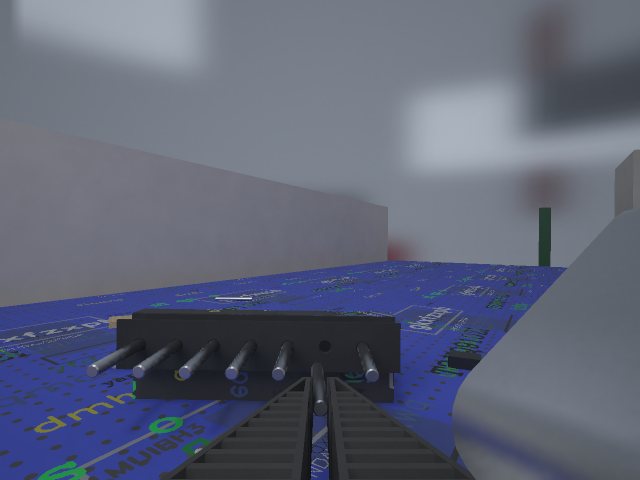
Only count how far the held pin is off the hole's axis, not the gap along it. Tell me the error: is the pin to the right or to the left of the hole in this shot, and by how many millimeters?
To the left, 3.6 millimeters
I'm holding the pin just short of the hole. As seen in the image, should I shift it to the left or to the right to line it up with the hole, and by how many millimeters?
To the right, 3.6 mm
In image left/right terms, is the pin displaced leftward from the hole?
Yes
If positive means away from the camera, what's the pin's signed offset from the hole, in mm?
+7.1 mm
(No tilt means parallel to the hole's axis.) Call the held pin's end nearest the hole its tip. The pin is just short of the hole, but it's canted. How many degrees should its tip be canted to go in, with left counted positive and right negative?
-2°
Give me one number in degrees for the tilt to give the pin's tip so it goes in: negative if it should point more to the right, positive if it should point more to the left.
-2°
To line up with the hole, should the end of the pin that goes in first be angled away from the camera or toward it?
toward
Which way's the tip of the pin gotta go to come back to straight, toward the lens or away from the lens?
Toward
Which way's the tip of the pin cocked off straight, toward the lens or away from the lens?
Away
